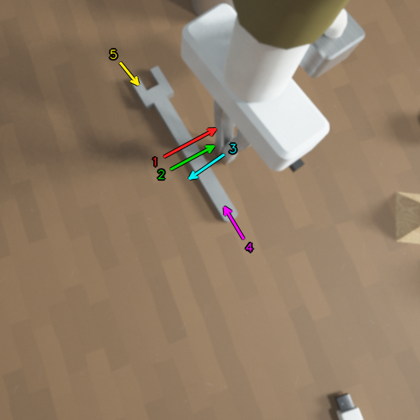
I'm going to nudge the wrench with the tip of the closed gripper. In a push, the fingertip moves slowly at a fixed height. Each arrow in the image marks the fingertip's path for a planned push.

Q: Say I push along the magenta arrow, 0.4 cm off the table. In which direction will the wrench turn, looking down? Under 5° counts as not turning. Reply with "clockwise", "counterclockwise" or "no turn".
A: no turn
